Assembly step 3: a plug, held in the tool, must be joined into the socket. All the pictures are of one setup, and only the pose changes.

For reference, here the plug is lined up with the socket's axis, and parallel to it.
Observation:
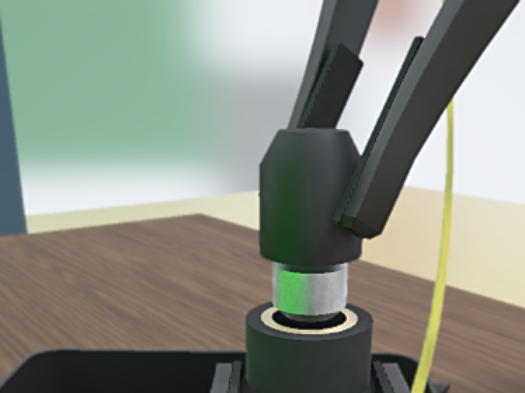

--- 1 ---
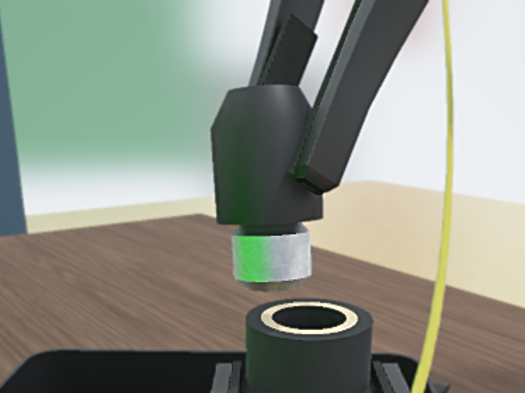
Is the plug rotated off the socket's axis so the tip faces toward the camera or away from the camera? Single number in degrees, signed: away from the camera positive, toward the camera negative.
-6.7

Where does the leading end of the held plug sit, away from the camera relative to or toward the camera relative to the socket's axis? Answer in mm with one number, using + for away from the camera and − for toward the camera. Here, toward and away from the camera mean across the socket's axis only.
-6.2

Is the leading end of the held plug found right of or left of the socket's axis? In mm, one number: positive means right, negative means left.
-8.0
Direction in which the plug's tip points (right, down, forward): [0.05, 0.97, 0.25]
